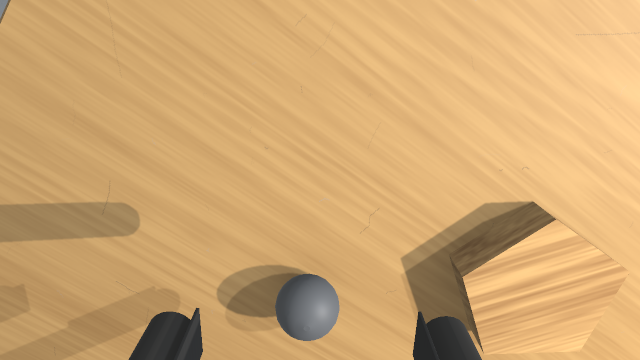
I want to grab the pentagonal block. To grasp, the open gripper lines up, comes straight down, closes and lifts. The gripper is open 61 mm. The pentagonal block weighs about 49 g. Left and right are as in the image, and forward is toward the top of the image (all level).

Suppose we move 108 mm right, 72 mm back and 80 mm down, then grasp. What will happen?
It's held firmly, and lifts cleanly.

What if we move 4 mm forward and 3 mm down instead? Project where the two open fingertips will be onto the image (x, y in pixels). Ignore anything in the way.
(202, 310) and (414, 314)
